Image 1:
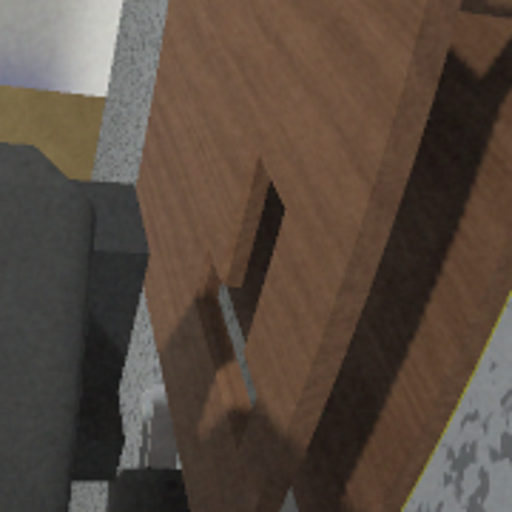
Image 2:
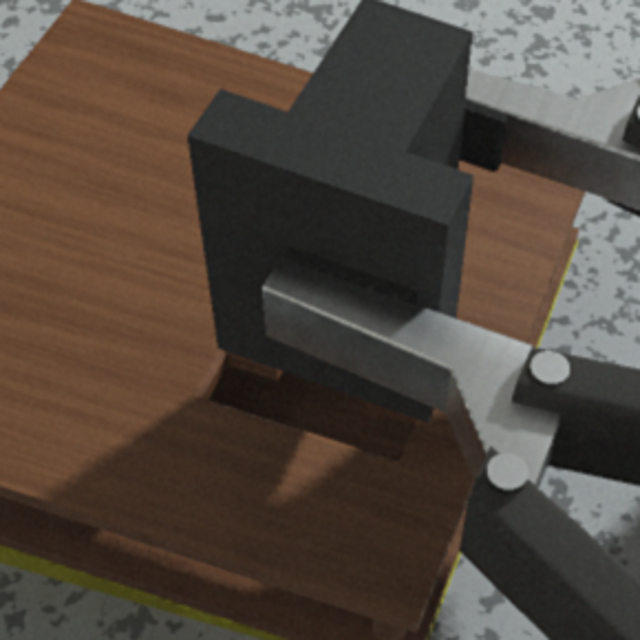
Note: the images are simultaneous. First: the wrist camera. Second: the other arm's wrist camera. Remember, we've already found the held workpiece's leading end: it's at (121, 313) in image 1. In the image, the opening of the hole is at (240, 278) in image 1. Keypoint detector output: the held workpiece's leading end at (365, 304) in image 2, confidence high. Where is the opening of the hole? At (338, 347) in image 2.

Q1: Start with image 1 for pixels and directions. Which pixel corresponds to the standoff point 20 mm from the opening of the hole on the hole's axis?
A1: (97, 271)

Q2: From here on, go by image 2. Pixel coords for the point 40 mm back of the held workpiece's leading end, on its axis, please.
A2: (370, 93)

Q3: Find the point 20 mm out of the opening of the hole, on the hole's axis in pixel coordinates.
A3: (337, 265)

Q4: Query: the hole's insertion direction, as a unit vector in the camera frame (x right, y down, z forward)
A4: [-0.14, 0.52, 0.84]

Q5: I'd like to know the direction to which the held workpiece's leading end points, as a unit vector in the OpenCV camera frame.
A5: [-0.14, 0.52, 0.84]

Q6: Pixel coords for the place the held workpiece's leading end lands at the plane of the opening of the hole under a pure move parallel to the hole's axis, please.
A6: (364, 371)

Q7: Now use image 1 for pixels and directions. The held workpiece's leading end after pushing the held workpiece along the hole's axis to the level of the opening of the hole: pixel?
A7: (244, 318)

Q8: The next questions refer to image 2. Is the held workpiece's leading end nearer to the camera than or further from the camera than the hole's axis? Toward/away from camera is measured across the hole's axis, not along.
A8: nearer

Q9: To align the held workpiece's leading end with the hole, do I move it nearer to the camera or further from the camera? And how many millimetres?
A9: further, 4.4 mm

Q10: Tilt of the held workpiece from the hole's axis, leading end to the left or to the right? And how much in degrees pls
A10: 0°

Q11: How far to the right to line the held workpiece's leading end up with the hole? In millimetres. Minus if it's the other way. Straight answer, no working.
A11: -4.1

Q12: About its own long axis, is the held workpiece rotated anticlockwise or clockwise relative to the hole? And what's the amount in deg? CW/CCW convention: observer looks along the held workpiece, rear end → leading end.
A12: clockwise, 2°

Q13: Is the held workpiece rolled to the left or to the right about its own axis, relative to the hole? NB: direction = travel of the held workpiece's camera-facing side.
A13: left
